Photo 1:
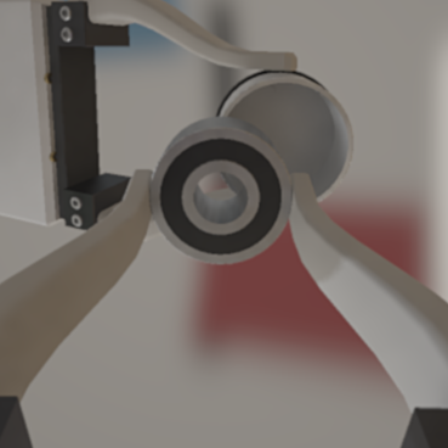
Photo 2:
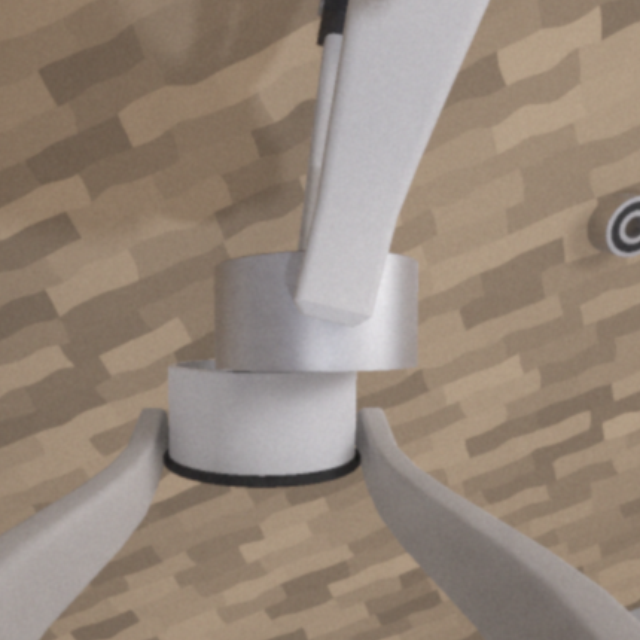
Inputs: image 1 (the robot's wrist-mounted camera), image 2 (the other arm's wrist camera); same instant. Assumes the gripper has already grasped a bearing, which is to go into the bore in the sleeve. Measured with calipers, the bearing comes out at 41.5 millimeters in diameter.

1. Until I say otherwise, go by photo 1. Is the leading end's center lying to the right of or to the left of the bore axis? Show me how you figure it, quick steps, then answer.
Leading end at (221, 177), bore at (283, 147)
Gap along the axis ≈ 0.9 mm
Pushed straight in, it lands at (221, 177)
Its miss has a component of 65.1 px left
Scale that way ≈ 3.01 px/mm
Offset = 65.1 / 3.01 = 21.6 mm
Answer: left
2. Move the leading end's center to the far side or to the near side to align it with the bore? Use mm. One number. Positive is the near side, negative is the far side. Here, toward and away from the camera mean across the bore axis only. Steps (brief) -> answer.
Photo 1: leading end at (221, 177), bore at (283, 147)
Photo 2: leading end at (314, 366), bore at (262, 363)
Let g be the gap along the axis, d the offset away from photo 1's camera, and s the offset to the right in photo 1
s ≈ -21.6 mm
In photo 1 it looks 1.1 mm out along the axis: 0.25 g + 0.92 d + 0.29 s = 1.1
In photo 2 it looks -0.5 mm out along the axis: 1.0 g + 0.01 d + 0.07 s = -0.5
Solving: g = 0.9 mm, d = 7.8 mm
Answer: 7.8
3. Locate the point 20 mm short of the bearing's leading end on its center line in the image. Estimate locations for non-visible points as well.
(220, 197)
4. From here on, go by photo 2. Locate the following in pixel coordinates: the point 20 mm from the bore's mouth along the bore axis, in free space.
(262, 282)
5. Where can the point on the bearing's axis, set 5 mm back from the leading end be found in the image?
(314, 342)
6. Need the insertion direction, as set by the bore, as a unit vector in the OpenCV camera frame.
[0.00, 1.00, 0.09]
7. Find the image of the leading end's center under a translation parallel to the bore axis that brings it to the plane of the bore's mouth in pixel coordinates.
(314, 370)
